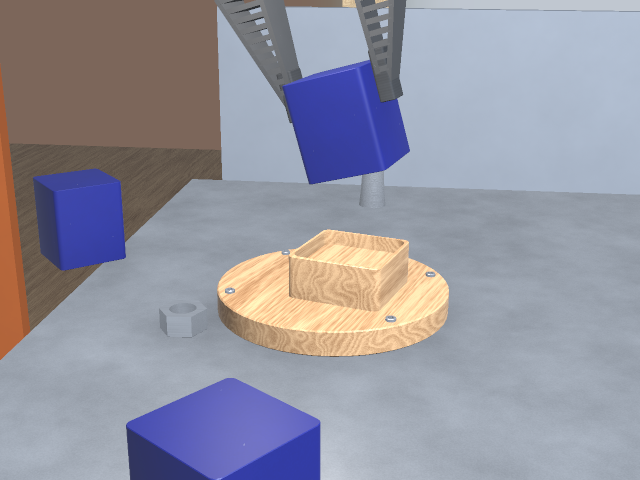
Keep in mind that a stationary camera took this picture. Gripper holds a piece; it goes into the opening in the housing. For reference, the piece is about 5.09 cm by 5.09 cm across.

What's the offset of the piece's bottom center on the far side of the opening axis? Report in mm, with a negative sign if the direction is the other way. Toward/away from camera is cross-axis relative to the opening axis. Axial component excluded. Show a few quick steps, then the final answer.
Bottom at (360, 167), opening at (350, 248)
Gap along the axis ≈ 53.2 mm
Pushed straight in, it lands at (358, 249)
Its miss has a component of 1.7 px to the near side
Scale that way ≈ 0.51 px/mm
Offset = 1.7 / 0.51 = 3.3 mm
Answer: -3.3
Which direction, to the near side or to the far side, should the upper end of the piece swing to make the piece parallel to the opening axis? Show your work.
If it were straight, the piece would be seen about 77° from end-on
It's seen about 81° from end-on
Its upper end leans 81 - 77 = 4° to the far side, so its bottom points to the near side
Answer: Near side
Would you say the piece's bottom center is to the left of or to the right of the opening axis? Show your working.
Bottom at (360, 167), opening at (350, 248)
Gap along the axis ≈ 53.2 mm
Pushed straight in, it lands at (358, 249)
Its miss has a component of 8.5 px right
Scale that way ≈ 1.58 px/mm
Offset = 8.5 / 1.58 = 5.4 mm
Answer: Right
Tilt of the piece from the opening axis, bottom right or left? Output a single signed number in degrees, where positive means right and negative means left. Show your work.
Bottom at (360, 167)
50 mm back along its center line: (339, 87)
If it were straight, that would be at (362, 85)
The difference has a component of 22.6 px left
At about 1.68 px/mm, that's 22.6 / 1.68 = 13.5 mm
Its upper end leans asin(13.5 / 50) = 16° that way, so its bottom points right
Answer: +16
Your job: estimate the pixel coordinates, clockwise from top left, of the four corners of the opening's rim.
(290, 255), (326, 230), (406, 241), (377, 268)
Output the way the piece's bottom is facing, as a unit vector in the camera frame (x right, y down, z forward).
[0.26, 0.94, 0.23]
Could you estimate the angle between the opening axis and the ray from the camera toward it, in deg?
71
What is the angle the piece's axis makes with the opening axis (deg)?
16
